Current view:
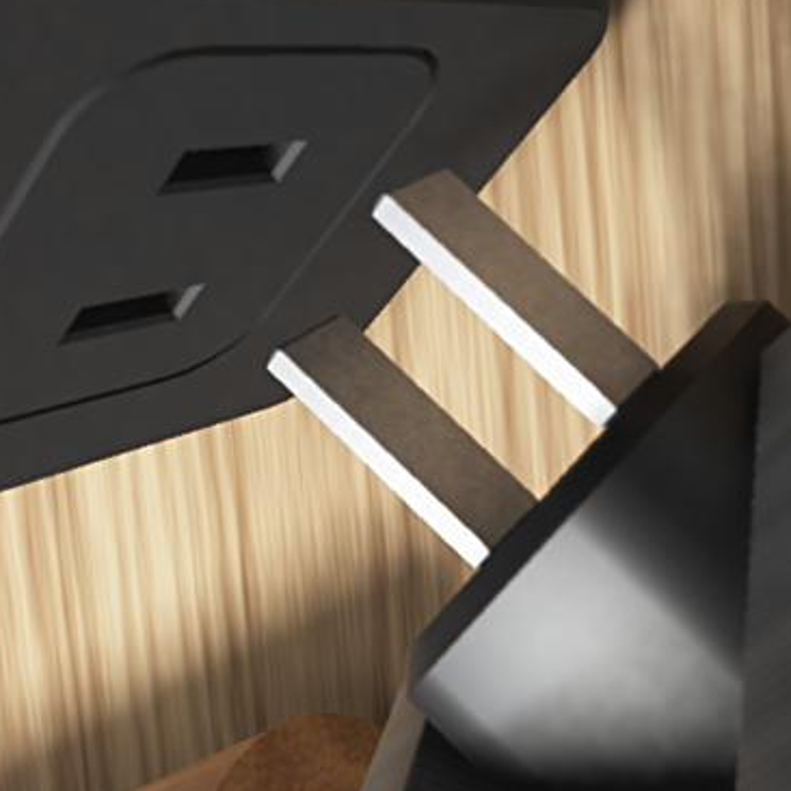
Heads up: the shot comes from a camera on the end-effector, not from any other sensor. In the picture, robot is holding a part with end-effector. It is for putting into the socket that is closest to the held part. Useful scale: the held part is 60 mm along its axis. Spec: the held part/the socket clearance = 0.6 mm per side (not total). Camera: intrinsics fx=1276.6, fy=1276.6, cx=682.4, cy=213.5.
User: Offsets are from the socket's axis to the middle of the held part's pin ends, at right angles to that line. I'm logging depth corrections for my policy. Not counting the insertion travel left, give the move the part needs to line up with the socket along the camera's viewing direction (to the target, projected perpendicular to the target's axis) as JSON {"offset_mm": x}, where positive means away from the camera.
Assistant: {"offset_mm": -1.8}
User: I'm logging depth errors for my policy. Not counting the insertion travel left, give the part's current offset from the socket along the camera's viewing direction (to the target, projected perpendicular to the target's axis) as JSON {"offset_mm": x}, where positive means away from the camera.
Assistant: {"offset_mm": 1.8}
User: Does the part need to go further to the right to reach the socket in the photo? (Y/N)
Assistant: N
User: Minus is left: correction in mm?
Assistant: -7.0 mm
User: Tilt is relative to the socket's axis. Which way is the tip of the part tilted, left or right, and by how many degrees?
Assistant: Left, 11 degrees
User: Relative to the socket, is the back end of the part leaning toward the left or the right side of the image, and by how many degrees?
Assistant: Toward the right side, 11 degrees
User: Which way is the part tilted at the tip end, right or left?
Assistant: Left
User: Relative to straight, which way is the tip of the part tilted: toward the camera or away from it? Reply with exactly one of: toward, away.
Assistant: toward
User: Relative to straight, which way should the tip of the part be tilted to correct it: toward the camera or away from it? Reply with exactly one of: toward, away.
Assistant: away
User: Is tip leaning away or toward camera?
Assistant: toward
